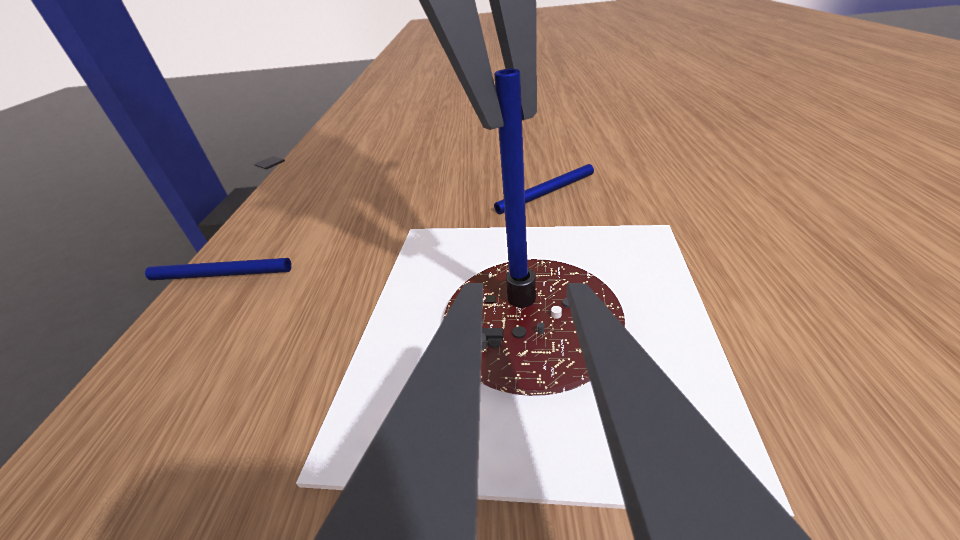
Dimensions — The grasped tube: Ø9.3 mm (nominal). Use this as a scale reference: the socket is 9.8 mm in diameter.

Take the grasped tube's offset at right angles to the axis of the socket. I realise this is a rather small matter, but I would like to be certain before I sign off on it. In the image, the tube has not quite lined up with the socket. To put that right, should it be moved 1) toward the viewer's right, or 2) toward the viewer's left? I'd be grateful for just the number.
1

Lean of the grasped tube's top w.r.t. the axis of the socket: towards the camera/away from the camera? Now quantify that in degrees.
0°
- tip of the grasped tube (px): (518, 272)
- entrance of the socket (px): (520, 275)
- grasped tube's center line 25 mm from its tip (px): (516, 230)
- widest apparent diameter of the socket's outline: 19 px
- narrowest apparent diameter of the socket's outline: 12 px
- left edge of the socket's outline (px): (511, 275)
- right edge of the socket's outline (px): (530, 274)
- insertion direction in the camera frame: [0.08, 0.77, 0.63]
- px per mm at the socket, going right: 2.0
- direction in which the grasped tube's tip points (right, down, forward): [0.08, 0.77, 0.63]

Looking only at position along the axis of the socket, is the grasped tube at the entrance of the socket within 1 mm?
no
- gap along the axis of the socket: 3.7 mm
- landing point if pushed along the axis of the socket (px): (518, 278)
